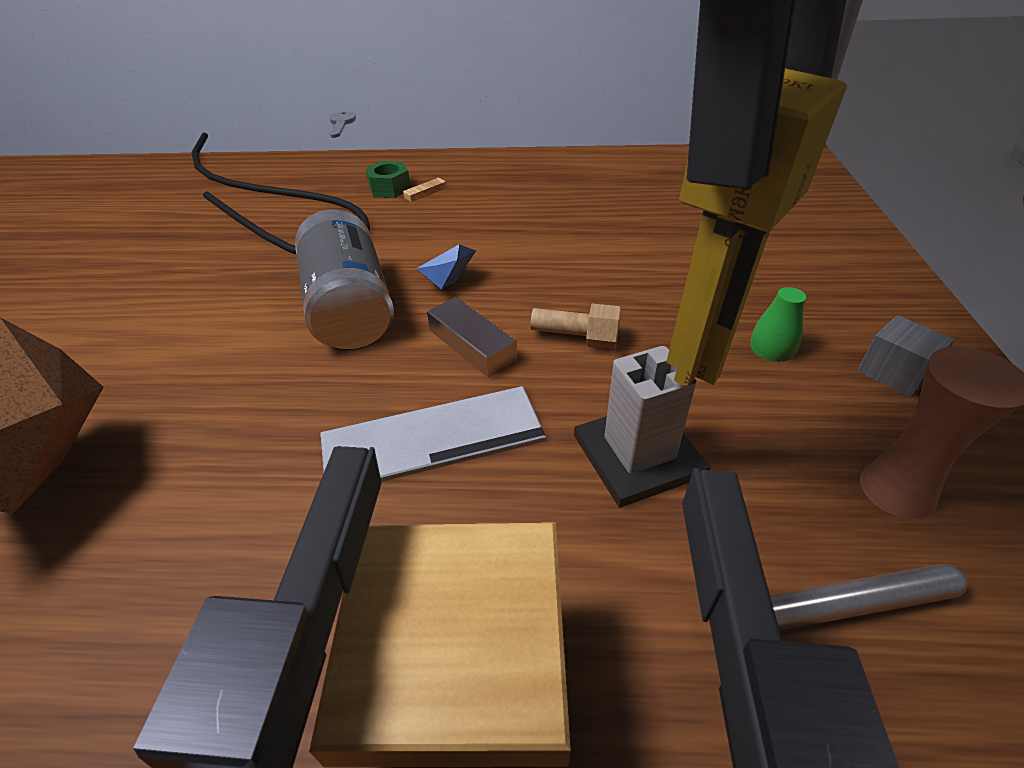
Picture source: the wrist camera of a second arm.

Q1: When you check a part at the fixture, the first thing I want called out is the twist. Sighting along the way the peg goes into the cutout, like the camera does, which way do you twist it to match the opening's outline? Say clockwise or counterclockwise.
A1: clockwise

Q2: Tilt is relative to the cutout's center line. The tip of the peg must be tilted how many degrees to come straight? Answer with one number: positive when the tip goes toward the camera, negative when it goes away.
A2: +2°

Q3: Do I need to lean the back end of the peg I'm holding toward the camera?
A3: No.

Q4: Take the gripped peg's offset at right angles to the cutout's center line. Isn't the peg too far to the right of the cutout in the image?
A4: Yes

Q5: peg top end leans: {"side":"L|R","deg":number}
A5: {"side":"R","deg":2}

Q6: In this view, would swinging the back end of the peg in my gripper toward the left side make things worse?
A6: No

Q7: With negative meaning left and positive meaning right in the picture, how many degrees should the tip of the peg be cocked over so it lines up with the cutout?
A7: 2°
